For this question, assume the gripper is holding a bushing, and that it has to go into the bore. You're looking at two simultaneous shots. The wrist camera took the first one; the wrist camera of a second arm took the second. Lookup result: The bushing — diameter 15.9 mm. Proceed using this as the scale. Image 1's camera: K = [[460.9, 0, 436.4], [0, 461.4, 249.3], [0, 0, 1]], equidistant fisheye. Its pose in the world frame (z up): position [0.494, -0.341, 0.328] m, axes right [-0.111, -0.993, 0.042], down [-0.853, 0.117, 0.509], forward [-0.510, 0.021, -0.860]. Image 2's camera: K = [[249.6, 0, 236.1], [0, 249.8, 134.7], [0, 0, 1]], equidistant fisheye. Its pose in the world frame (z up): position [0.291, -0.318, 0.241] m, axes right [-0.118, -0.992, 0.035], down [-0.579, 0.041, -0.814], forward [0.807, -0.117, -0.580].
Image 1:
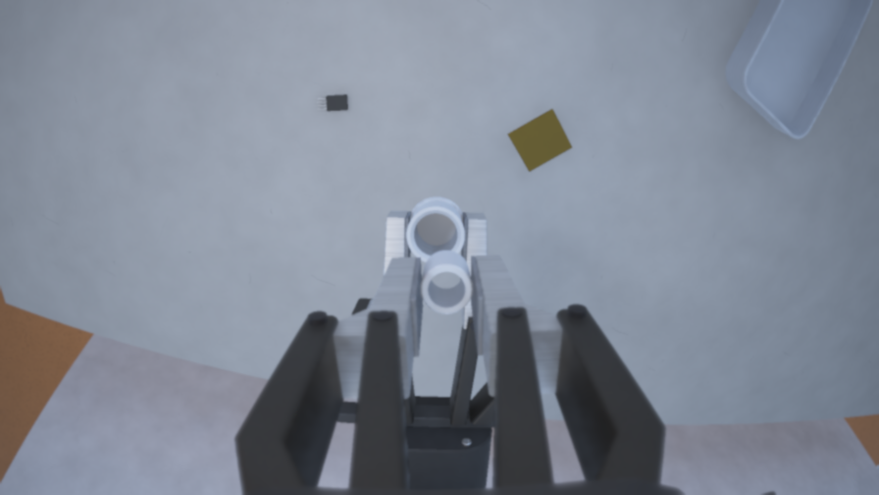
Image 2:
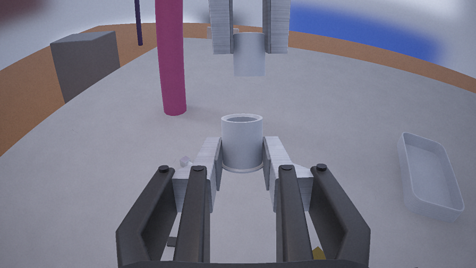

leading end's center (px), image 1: (446, 272)
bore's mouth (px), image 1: (435, 235)
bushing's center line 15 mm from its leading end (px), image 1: (446, 284)
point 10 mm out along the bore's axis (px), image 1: (435, 240)
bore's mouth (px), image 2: (241, 117)
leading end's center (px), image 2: (249, 75)
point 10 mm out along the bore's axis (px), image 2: (241, 99)
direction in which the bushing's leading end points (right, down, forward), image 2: [0.02, 0.96, 0.28]
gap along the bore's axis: 23.4 mm
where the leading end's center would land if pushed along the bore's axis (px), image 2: (250, 121)
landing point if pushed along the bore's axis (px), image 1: (445, 258)
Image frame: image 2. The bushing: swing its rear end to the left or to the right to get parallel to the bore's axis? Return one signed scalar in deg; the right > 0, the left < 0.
0
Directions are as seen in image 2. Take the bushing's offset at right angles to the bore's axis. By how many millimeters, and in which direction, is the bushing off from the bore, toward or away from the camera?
8.8 mm toward the camera
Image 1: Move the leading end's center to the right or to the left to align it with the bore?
left
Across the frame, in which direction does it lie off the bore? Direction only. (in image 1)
right
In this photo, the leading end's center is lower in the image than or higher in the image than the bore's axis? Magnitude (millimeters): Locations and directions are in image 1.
lower, 9.0 mm
